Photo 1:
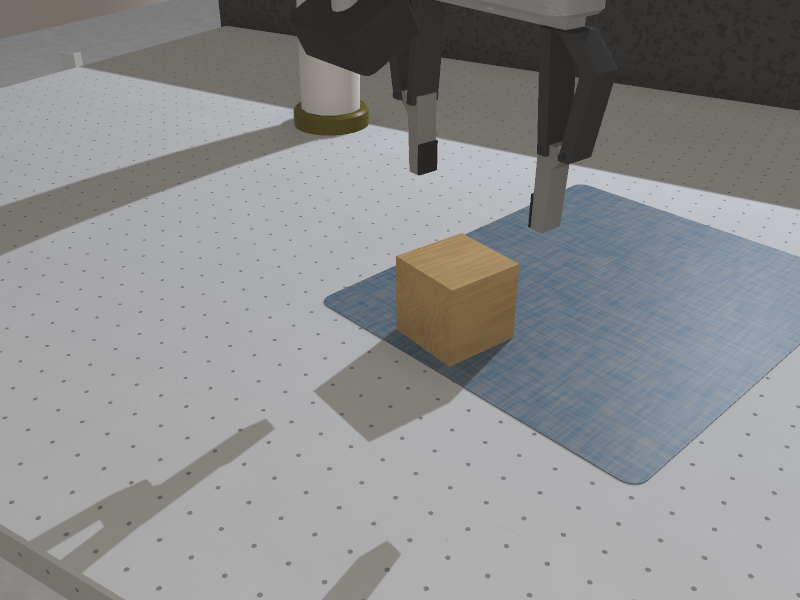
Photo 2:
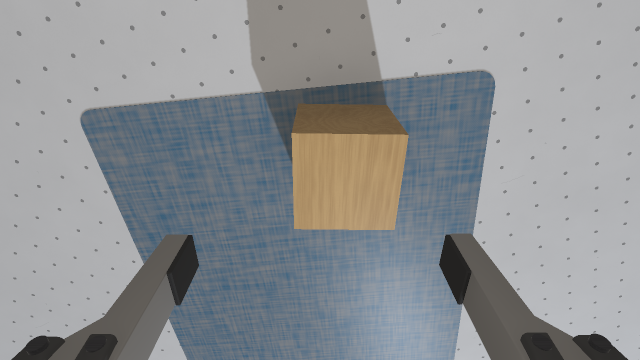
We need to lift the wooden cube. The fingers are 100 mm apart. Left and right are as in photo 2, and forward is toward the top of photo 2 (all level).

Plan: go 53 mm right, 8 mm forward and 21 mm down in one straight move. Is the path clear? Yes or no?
Yes
